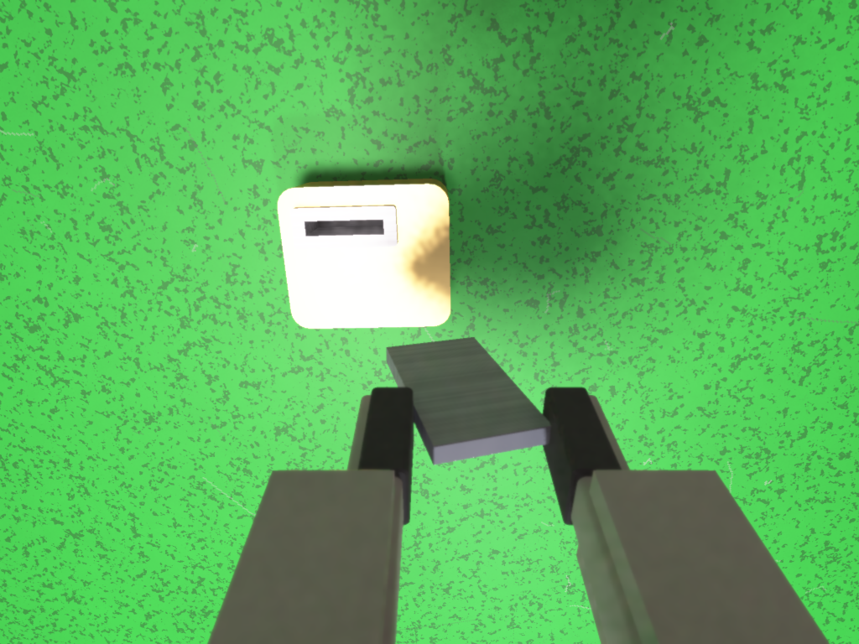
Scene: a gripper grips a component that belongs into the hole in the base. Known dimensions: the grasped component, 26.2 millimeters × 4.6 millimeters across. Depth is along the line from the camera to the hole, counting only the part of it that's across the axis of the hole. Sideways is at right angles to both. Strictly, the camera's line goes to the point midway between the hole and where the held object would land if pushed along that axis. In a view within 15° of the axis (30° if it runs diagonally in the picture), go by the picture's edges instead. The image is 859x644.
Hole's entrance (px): (344, 227)
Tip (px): (430, 348)
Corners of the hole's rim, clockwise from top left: (303, 221), (383, 219), (384, 234), (305, 236)
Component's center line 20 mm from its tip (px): (452, 381)
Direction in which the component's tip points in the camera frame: [-0.28, -0.37, 0.88]
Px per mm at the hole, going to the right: 3.0
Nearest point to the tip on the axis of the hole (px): (319, 249)

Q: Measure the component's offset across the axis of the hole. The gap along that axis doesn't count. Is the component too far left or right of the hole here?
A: right

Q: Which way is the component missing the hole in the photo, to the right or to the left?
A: It's missing it to the right.

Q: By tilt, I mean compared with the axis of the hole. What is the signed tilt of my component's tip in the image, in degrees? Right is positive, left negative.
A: -17°

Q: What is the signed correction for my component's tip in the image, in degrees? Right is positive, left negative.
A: 17°

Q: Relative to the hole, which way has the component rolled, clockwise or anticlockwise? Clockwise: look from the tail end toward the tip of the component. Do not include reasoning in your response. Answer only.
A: Clockwise

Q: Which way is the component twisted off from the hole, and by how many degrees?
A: Clockwise, 2°

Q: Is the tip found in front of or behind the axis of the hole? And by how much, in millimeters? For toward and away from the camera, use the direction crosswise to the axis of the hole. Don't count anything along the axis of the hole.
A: 14.3 mm behind
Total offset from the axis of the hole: 41.6 mm
